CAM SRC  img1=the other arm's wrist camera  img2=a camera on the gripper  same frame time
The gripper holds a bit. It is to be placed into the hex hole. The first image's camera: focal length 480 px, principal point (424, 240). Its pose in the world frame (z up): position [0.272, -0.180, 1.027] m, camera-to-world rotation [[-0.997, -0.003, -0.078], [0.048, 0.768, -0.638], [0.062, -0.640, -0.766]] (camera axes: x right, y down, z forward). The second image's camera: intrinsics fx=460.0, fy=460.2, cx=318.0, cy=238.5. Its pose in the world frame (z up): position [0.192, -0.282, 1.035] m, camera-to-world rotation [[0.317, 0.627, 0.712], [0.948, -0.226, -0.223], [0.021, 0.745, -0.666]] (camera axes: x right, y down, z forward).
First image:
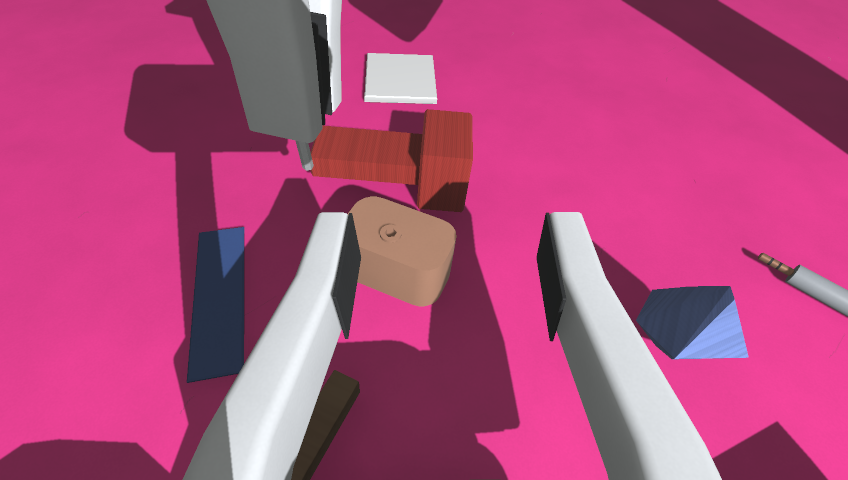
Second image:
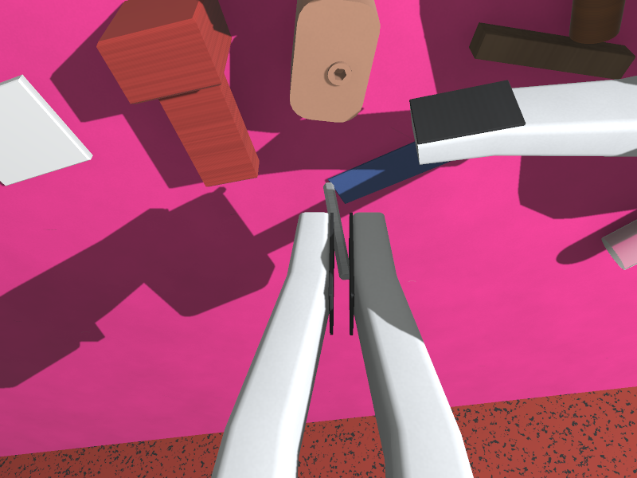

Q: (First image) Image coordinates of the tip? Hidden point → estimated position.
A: (308, 167)

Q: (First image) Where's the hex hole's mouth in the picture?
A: (390, 232)

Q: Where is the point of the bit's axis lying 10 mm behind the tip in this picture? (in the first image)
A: (303, 146)

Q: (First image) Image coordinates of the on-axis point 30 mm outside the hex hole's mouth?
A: (391, 172)

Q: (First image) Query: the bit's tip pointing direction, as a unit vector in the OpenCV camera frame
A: [-0.02, 0.57, 0.82]

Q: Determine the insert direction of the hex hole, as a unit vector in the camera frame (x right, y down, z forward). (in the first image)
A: [-0.06, 0.64, 0.77]

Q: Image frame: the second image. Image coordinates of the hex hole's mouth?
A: (339, 74)

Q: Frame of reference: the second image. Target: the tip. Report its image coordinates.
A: (328, 185)

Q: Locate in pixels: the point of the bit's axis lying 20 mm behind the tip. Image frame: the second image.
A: (336, 225)

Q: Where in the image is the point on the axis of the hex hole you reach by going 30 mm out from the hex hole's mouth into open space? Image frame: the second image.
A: (344, 126)

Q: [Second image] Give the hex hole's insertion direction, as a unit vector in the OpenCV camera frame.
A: [-0.02, -0.75, 0.67]

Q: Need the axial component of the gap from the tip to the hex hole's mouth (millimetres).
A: 19 mm

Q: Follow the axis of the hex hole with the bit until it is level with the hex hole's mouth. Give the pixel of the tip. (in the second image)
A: (326, 152)

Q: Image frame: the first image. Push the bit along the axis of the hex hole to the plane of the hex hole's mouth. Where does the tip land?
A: (314, 204)

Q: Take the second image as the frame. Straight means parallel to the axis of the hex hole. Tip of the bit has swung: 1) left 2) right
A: 1

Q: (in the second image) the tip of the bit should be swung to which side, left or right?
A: right

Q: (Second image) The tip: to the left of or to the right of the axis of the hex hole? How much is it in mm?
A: left, 7 mm

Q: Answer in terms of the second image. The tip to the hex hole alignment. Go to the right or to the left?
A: right

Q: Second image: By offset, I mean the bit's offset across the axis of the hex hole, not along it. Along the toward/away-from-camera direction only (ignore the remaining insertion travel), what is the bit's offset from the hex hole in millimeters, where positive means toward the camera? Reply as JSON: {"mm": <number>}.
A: {"mm": -32}

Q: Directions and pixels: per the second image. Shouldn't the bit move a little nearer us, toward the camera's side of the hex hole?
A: Yes
